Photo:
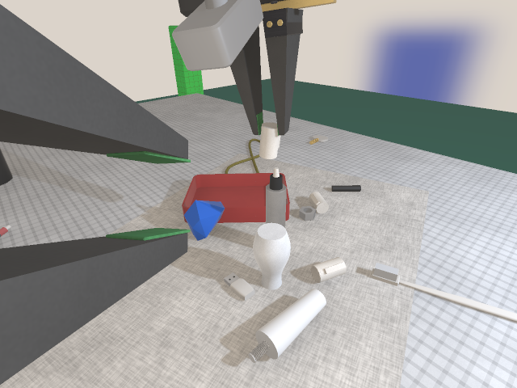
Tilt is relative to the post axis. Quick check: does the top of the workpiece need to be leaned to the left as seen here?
Yes.
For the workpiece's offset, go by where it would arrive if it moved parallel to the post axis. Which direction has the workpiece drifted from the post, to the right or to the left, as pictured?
It has drifted to the left.
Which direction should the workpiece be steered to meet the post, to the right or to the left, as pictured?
It should be steered to the right.
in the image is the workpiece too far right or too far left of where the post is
too far left
